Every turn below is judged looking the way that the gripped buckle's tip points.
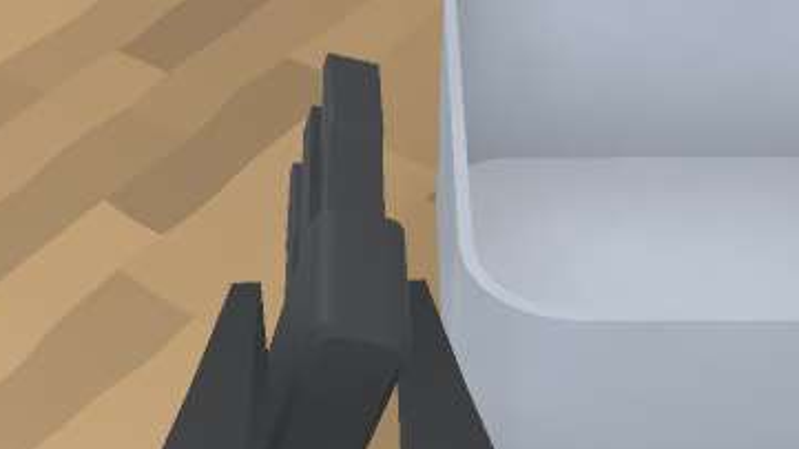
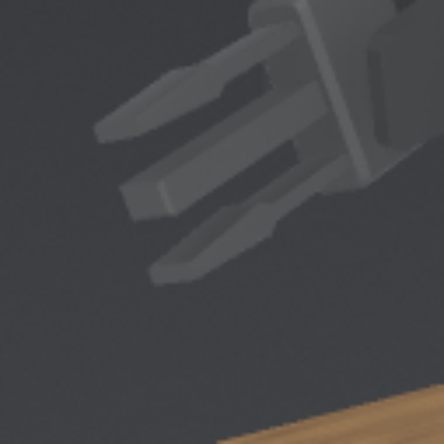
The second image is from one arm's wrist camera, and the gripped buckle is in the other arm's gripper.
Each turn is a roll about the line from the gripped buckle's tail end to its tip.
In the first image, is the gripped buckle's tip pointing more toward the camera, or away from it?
away
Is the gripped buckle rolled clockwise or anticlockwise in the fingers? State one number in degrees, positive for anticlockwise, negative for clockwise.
-17
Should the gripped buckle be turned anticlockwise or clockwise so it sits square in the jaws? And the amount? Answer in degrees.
anticlockwise, 17 deg
